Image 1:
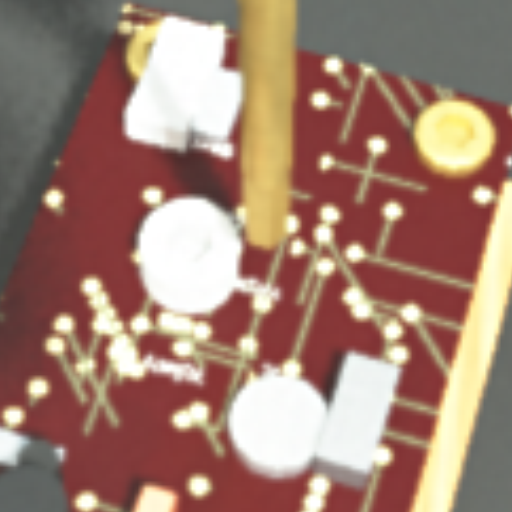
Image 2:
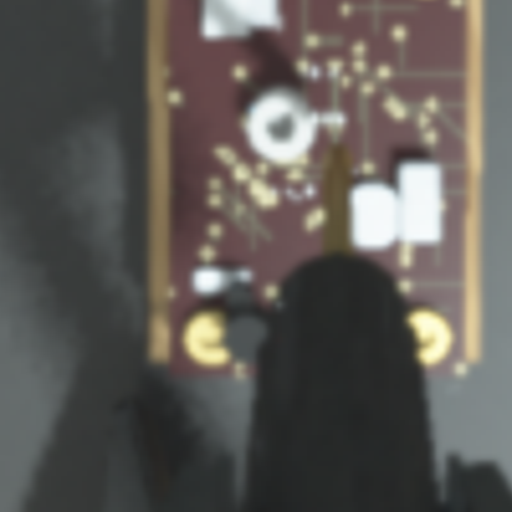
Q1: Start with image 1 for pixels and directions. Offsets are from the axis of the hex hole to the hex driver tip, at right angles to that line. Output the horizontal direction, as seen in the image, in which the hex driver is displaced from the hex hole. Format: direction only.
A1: right
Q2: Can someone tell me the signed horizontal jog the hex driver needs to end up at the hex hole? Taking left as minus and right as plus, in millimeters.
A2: -6 mm
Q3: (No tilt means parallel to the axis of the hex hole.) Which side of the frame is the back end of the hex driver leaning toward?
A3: Left
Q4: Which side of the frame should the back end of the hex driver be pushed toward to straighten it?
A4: Right
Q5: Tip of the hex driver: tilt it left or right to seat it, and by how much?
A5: Left by 2.3°
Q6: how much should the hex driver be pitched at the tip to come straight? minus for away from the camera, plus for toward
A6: +2.5°
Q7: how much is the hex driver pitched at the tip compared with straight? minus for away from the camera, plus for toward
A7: -2.5°
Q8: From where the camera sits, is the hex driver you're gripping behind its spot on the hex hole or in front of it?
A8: In front
